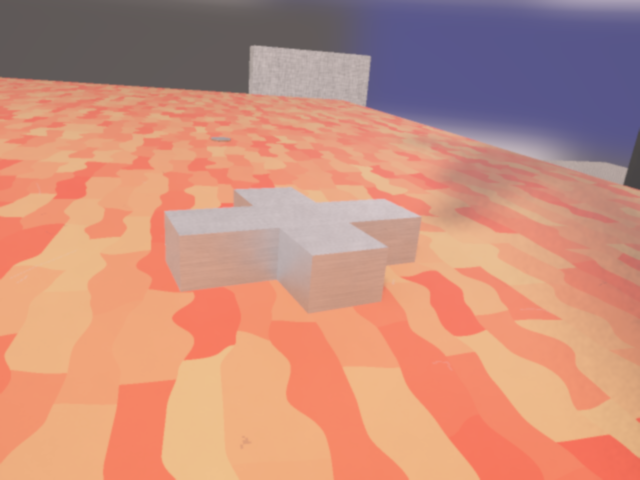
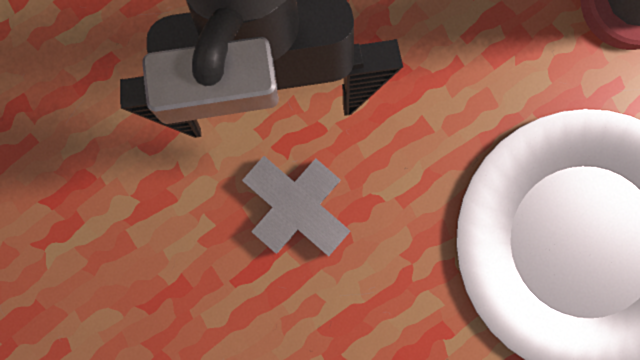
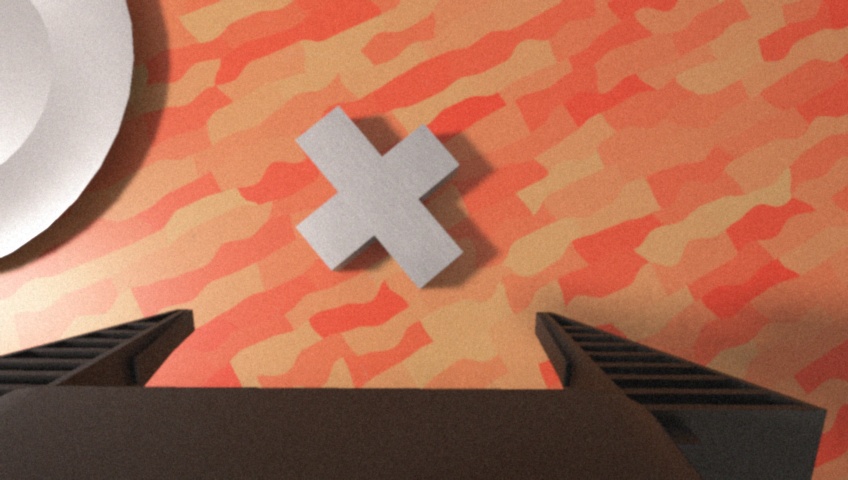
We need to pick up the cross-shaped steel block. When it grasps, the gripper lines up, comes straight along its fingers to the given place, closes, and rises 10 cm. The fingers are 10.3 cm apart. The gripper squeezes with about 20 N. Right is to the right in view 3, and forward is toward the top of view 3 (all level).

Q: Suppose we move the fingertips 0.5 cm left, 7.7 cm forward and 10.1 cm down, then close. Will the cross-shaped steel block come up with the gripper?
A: No
